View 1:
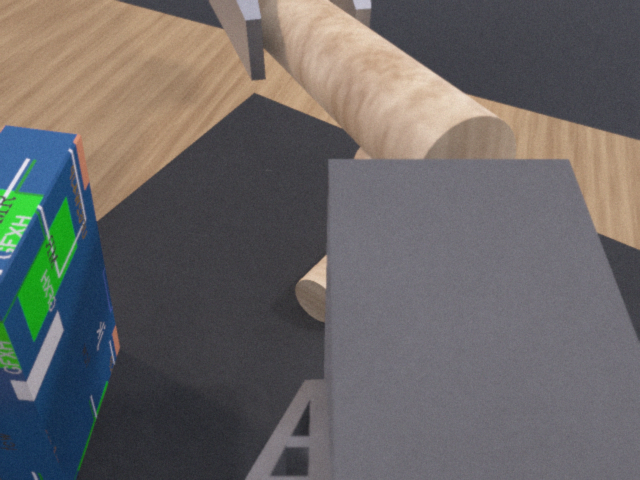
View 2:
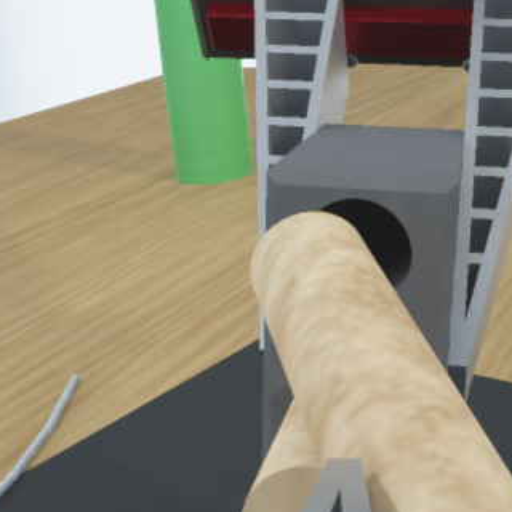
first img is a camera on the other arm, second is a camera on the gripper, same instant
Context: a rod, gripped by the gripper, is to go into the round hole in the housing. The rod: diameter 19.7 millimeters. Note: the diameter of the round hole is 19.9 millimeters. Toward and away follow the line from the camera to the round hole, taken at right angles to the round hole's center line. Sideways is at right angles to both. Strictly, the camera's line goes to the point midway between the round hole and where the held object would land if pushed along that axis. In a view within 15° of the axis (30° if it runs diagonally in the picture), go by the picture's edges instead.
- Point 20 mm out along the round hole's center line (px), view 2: x=338, y=286
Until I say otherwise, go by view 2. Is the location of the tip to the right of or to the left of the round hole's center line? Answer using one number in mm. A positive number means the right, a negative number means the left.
-5.8
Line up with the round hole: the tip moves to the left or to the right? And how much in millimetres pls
Right, 5.8 mm
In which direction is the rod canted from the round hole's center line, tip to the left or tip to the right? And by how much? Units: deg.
Left, 26°
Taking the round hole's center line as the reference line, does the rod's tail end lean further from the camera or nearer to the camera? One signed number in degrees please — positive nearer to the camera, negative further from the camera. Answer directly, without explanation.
0
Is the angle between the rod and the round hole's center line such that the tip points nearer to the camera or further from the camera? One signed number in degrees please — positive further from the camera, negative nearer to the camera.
0
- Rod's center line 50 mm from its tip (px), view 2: x=401, y=452
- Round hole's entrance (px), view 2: x=354, y=254
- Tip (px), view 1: x=466, y=170
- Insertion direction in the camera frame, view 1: [0.00, 0.77, -0.64]
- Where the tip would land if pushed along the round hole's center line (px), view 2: x=318, y=251
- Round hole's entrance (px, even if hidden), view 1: x=435, y=214
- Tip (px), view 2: x=308, y=265
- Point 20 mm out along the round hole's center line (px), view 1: x=421, y=131
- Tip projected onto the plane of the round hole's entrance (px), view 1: x=476, y=213
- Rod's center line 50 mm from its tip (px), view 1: x=341, y=65
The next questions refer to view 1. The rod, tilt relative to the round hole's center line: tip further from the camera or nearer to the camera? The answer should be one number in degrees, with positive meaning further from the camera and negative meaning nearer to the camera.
-5
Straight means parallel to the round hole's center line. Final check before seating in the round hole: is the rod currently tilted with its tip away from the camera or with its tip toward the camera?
It is tilted with its tip 5° toward the camera.
